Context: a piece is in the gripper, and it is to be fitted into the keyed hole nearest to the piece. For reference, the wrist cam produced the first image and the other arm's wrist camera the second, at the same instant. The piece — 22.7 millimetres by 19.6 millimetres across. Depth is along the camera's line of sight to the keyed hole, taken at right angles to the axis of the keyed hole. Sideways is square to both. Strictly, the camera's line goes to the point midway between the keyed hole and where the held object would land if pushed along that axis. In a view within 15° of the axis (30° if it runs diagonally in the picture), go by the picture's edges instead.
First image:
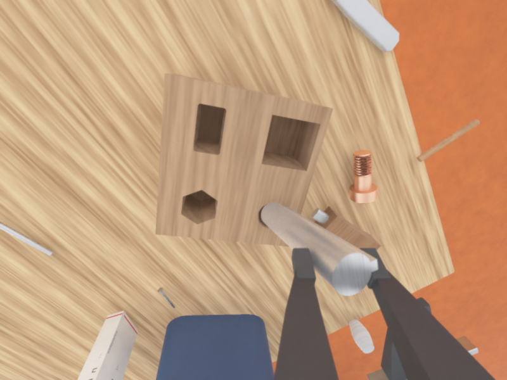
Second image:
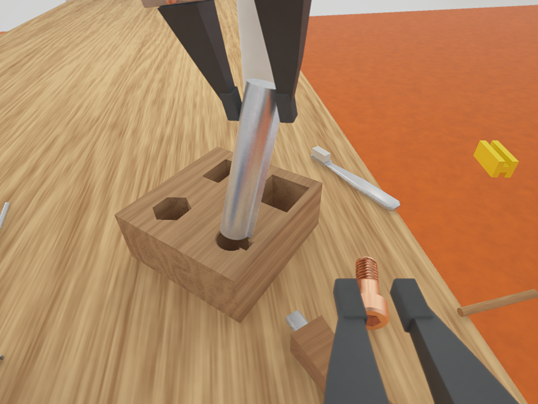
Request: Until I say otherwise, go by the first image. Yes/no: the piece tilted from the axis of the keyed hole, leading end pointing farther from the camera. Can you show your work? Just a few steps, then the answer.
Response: Leading end at [272, 214]
50 mm back along its center line: [301, 235]
If it were straight, that would be at [288, 253]
The difference has a component of 10.5 px closer to the camera
At about 1.3 px/mm, that's 10.5 / 1.3 = 8.1 mm
Its tail end leans asin(8.1 / 50) = 9° that way, so its leading end points farther from the camera
Answer: Yes
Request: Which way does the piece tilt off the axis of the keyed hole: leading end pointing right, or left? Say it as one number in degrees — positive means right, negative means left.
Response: -13
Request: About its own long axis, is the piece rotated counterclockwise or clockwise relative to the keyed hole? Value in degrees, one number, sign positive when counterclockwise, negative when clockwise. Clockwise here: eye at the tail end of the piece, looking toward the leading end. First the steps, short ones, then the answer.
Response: Across its leading end, its midline runs from [259, 218] to [285, 209]
Matched to the keyed hole, that would run from [259, 212] to [285, 214]
So it's rolled about 22° counterclockwise
Answer: 22
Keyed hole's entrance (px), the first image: [272, 215]
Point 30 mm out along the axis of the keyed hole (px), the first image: [280, 237]
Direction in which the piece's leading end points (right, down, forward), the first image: [-0.27, -0.17, 0.95]
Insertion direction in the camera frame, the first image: [-0.12, -0.41, 0.91]
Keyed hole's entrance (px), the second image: [232, 237]
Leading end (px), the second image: [234, 230]
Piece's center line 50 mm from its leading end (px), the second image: [247, 165]
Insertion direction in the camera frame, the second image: [0.02, 0.77, 0.63]
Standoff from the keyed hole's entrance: 3.2 mm
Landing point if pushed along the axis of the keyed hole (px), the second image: [234, 234]
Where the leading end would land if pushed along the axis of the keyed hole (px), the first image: [271, 212]
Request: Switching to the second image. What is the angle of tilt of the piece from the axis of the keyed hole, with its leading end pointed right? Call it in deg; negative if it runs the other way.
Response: -15
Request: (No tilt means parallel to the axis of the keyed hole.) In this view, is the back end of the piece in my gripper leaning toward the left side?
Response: No
